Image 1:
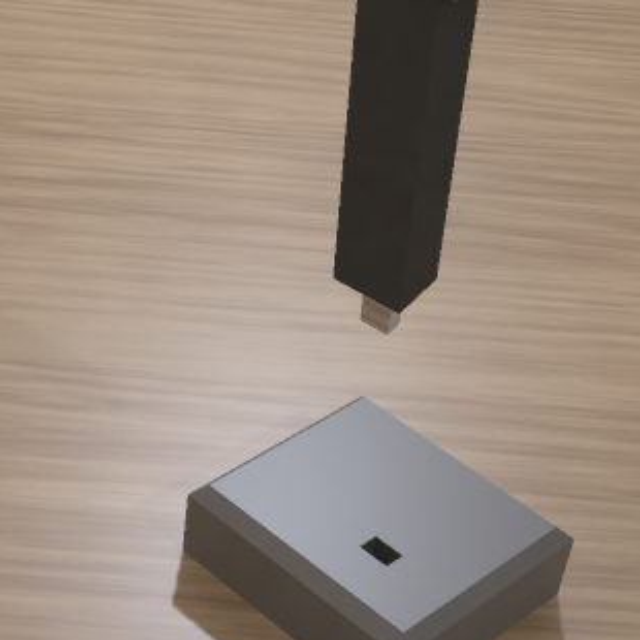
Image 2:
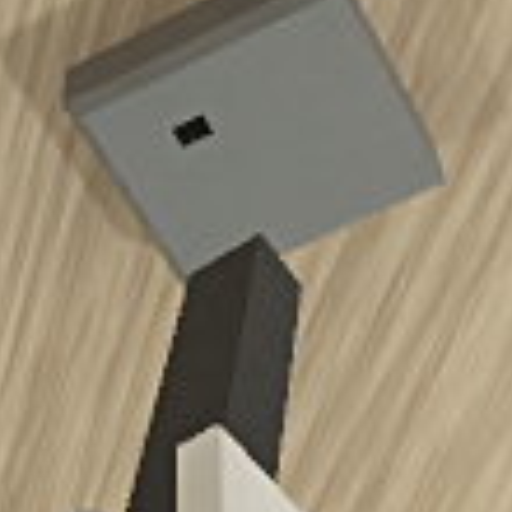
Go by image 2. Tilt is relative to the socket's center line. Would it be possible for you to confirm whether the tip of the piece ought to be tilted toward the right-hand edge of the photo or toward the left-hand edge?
It ought to be tilted toward the left-hand edge.
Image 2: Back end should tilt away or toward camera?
away
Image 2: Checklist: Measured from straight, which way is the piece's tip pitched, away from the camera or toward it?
The tip is pitched 6° away from the camera.
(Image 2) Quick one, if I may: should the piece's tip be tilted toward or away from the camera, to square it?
Toward
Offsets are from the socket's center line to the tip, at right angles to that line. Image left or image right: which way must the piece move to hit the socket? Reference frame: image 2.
Image left
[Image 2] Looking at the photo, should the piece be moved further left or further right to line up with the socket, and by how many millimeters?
Further left, 6 mm
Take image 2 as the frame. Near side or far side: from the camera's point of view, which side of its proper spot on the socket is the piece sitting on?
Near side
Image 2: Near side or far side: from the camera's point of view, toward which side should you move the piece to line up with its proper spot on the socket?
Far side
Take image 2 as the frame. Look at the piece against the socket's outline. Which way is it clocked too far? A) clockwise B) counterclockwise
B
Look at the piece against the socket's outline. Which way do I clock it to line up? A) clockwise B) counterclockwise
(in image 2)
A
